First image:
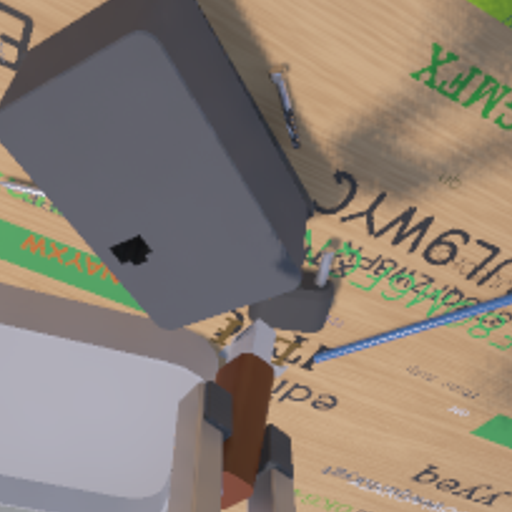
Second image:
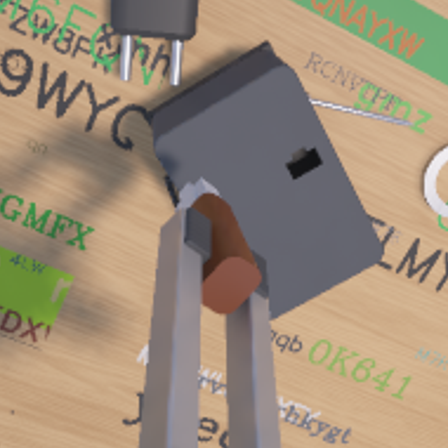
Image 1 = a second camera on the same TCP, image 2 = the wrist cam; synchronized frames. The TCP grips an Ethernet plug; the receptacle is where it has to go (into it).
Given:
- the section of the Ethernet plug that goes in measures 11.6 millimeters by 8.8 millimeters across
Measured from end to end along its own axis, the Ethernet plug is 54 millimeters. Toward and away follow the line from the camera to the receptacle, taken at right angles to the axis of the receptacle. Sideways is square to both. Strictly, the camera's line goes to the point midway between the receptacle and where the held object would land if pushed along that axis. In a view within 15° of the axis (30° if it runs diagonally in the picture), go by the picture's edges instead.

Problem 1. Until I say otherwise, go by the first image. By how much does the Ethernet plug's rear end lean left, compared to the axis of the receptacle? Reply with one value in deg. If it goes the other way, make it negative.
4

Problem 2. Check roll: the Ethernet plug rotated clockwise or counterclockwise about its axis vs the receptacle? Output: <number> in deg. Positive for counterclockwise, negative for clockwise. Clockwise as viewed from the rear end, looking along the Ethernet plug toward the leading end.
20

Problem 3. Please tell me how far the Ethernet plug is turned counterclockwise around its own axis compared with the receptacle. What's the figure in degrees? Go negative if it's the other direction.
20

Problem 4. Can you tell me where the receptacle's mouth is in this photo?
(130, 250)

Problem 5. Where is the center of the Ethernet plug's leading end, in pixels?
(254, 334)

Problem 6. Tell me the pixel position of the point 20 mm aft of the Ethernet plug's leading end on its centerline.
(242, 386)

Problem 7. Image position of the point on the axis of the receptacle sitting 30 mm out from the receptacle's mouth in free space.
(109, 319)

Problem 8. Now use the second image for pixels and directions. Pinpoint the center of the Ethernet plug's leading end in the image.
(197, 197)

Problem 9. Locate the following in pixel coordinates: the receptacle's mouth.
(304, 163)

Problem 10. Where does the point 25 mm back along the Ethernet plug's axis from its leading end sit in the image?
(209, 232)

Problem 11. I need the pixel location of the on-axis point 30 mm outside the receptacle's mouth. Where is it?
(326, 192)

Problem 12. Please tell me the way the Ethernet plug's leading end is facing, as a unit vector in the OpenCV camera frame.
[-0.17, -0.48, 0.86]

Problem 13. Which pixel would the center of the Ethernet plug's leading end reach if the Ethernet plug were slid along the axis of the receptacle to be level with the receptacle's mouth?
(189, 166)

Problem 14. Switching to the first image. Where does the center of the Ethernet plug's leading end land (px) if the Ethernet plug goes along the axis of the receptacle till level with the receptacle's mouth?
(264, 261)
